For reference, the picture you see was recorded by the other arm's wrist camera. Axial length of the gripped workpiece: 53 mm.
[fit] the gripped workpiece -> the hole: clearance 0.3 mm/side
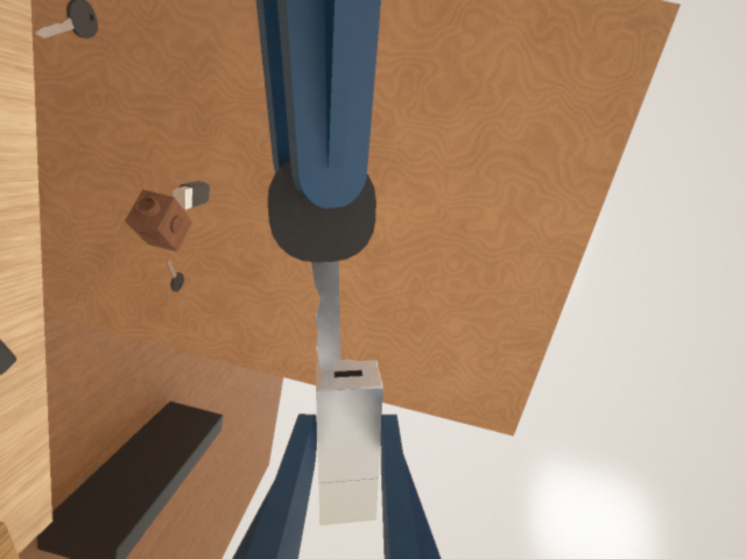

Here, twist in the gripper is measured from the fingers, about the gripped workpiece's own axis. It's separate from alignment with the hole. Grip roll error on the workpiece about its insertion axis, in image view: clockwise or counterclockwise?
clockwise
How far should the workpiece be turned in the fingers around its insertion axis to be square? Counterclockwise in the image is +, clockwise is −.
20°
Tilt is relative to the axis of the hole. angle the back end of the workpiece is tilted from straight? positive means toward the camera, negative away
-2°
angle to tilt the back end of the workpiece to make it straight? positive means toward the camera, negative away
+2°
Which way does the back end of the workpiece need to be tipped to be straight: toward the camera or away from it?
The back end needs to be tipped toward the camera.
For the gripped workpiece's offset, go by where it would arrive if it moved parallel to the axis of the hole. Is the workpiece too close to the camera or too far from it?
Too far
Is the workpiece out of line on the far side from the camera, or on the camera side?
On the far side from the camera, 1.8 mm.
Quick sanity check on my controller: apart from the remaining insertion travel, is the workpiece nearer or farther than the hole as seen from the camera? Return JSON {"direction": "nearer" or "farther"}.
{"direction": "farther"}
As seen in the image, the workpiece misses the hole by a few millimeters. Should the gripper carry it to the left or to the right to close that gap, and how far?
To the right, 5.3 mm
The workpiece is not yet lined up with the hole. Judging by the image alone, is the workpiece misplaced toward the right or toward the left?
Toward the left
